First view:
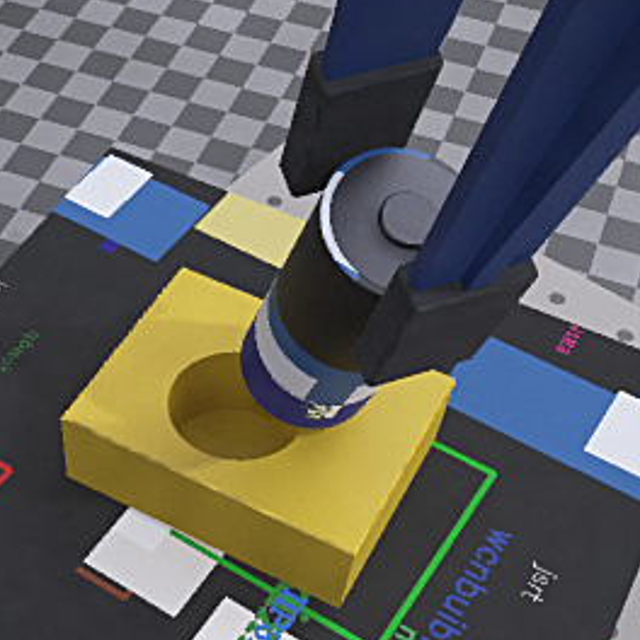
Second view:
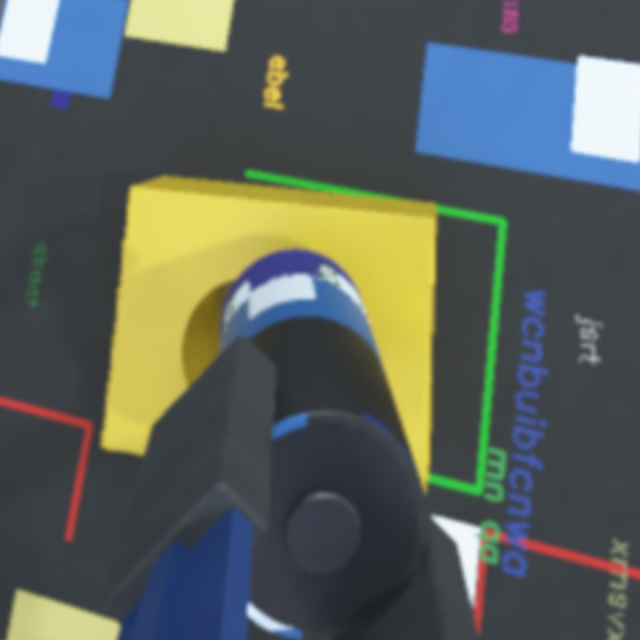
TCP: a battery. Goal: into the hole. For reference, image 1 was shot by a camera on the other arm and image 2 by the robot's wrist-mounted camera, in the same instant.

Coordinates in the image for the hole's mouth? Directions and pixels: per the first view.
(237, 404)

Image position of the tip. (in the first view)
(307, 365)

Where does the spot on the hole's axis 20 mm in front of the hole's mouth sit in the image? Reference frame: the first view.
(244, 333)

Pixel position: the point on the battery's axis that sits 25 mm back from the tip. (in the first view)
(350, 303)

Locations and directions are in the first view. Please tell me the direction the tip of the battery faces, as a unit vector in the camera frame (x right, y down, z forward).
[-0.15, 0.28, 0.95]

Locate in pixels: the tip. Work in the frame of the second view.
(292, 321)

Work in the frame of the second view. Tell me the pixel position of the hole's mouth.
(249, 355)

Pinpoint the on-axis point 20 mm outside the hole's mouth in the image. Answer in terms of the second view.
(218, 394)

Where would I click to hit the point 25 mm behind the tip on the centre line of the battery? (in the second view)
(304, 403)

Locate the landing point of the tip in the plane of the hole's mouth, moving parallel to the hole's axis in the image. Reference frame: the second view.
(300, 309)

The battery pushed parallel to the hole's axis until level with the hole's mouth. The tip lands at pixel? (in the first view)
(302, 392)

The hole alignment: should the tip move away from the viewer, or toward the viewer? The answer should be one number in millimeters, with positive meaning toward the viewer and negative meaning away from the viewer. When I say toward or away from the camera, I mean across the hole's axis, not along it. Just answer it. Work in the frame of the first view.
+5.1

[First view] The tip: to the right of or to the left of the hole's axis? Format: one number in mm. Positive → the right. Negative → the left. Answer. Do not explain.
+12.0

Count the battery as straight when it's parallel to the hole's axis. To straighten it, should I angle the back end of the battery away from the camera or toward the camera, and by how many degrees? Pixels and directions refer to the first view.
Away from the camera, 15 degrees

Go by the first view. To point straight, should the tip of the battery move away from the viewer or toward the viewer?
toward

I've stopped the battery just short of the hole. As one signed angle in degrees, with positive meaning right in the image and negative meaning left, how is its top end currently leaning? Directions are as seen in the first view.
12°
